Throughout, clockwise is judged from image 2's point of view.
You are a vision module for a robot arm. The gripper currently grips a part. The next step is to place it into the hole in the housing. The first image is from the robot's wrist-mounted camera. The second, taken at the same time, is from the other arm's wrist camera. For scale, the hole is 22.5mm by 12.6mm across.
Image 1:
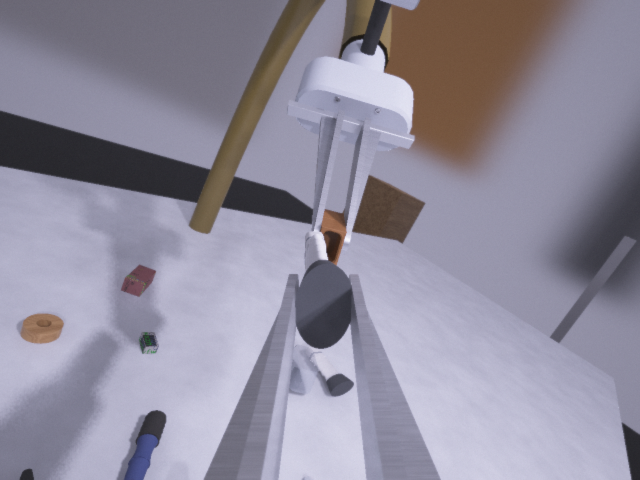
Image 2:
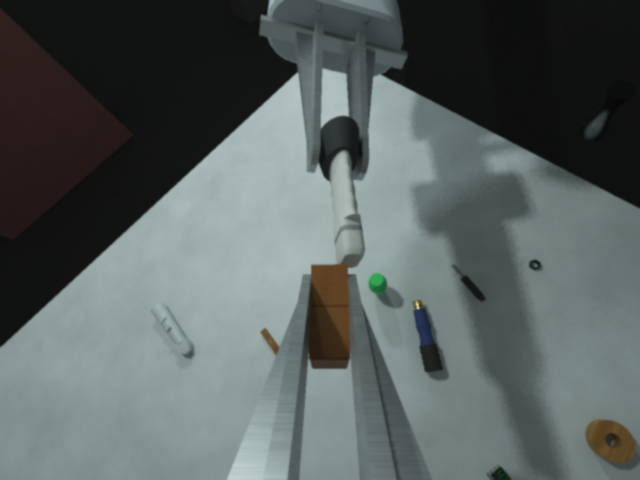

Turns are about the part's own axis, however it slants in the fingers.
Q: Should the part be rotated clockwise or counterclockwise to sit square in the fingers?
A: Clockwise
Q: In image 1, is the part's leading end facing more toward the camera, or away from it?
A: Away
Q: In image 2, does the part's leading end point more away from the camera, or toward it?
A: Toward
